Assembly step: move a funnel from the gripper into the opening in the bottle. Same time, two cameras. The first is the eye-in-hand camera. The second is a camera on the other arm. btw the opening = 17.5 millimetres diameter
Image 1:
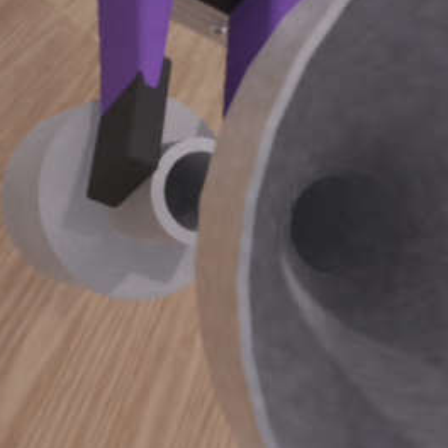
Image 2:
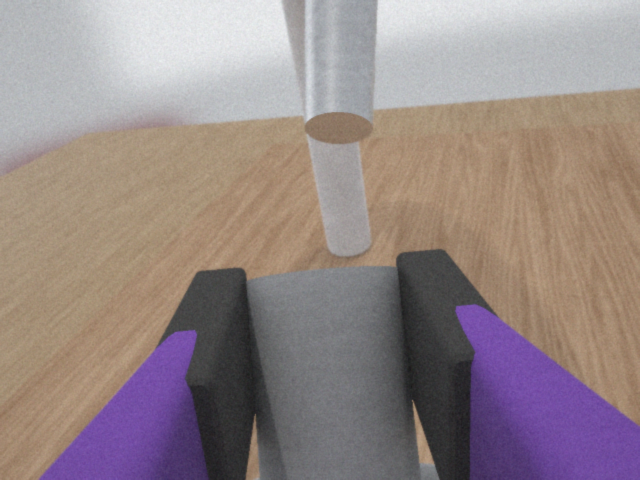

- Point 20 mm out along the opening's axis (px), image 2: [310, 152]
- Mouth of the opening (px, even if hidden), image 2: [321, 275]
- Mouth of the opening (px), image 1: [201, 191]
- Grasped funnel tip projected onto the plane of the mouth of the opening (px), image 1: [172, 207]

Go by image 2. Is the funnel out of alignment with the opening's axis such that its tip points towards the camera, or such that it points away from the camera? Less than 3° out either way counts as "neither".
Towards

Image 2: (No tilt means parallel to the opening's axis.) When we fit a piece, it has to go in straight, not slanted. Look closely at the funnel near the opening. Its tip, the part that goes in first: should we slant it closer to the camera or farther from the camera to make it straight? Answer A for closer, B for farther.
B
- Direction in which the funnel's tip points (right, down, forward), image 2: [-0.03, 0.97, -0.25]

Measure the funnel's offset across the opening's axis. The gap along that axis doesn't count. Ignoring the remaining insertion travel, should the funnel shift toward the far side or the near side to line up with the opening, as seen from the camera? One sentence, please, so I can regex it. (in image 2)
It should shift toward the near side.

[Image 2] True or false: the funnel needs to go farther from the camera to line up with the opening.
False
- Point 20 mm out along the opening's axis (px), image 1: [246, 189]
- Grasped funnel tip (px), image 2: [338, 129]
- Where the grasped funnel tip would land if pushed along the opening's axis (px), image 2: [353, 275]
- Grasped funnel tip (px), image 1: [229, 206]
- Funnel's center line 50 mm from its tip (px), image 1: [361, 229]
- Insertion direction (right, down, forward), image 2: [0.09, 0.98, -0.15]
